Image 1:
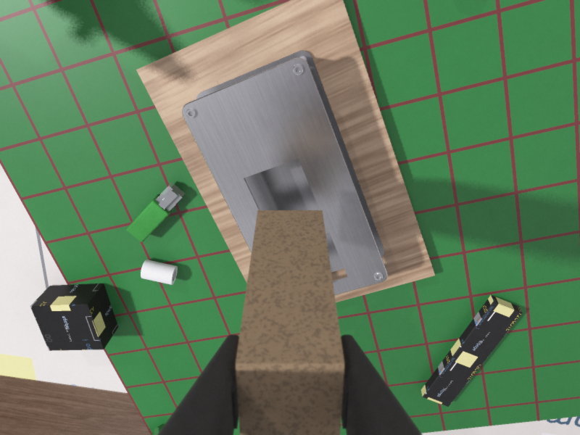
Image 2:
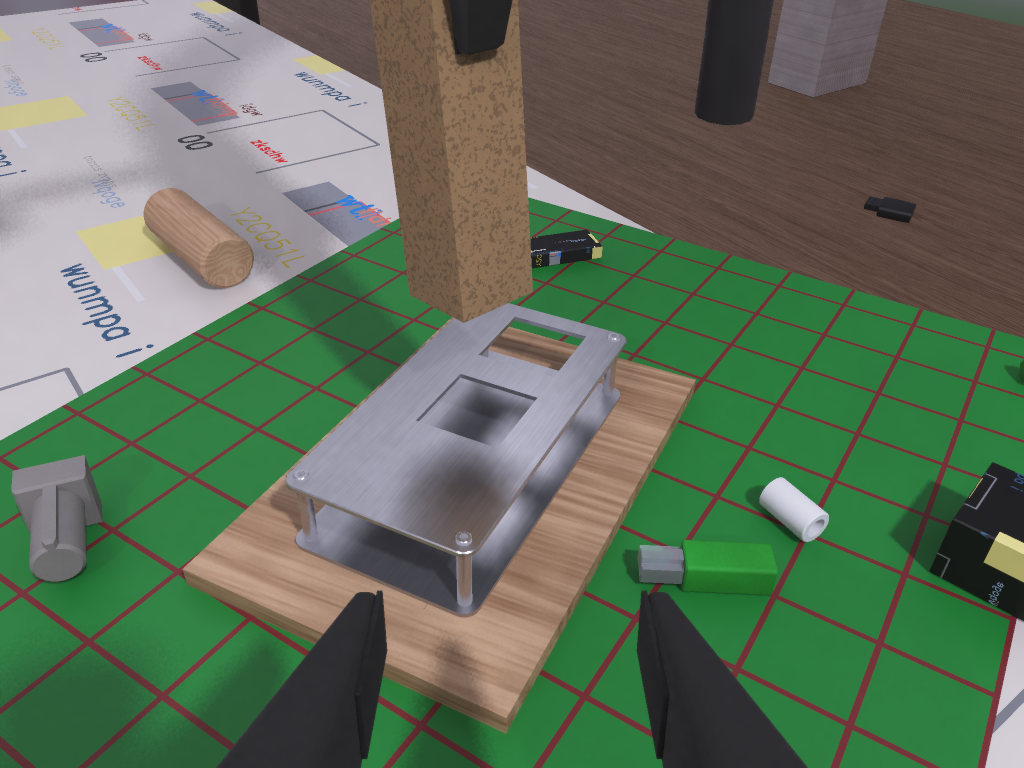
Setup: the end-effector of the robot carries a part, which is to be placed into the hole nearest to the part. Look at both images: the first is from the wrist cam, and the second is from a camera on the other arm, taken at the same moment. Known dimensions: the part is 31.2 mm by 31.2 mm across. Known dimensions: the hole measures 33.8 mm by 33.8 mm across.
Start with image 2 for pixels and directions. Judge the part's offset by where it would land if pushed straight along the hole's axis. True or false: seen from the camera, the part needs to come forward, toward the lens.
True
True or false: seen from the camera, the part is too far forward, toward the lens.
False
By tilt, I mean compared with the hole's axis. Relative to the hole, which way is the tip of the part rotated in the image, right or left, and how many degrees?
Right, 4 degrees
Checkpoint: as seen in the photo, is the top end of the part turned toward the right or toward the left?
left
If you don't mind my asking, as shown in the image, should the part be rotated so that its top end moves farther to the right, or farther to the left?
Its top end should move 4° farther to the right.
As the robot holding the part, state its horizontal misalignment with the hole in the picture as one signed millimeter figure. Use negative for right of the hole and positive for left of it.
+2.3 mm
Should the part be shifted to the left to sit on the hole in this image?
No
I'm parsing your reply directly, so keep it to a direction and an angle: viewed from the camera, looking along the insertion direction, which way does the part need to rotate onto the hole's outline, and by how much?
counterclockwise 22°
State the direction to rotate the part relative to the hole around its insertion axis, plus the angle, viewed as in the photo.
counterclockwise, 22°
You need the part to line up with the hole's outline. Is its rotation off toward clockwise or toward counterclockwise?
It's off toward clockwise.
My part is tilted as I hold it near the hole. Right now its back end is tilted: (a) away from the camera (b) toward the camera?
a
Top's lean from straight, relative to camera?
4° away from the camera.
